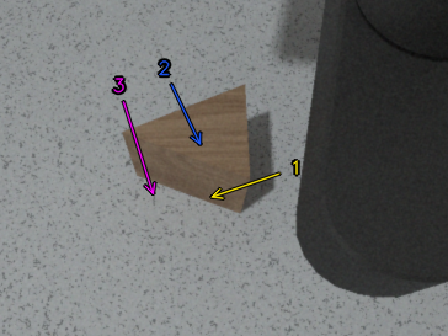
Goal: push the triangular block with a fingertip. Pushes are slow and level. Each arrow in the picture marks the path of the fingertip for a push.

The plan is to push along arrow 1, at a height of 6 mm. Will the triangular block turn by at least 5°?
Yes.
